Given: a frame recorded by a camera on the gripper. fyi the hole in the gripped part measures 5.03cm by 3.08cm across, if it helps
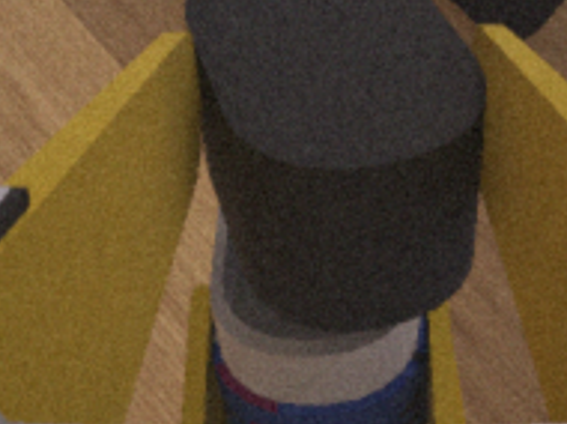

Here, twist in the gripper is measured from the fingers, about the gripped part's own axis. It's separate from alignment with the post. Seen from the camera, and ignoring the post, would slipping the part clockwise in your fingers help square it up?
Yes
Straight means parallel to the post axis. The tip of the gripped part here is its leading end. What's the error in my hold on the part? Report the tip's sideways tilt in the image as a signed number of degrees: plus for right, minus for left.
-2°
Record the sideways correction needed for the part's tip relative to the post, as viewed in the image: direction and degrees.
Right, 2°
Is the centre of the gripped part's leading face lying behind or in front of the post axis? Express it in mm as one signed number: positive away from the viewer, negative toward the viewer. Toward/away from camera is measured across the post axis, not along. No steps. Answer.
0
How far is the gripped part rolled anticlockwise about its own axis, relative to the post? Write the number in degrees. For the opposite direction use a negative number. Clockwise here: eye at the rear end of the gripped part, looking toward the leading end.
18
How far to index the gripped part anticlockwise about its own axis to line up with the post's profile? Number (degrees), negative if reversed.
-18
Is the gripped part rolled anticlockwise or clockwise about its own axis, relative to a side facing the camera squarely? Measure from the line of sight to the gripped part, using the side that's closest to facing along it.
anticlockwise
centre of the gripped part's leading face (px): [333, 198]
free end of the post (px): [313, 227]
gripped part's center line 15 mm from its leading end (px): [330, 118]
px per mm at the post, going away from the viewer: 4.6
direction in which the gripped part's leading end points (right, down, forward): [0.10, 0.78, 0.61]
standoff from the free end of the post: 6 mm
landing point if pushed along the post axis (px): [336, 227]
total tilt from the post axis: 2 degrees
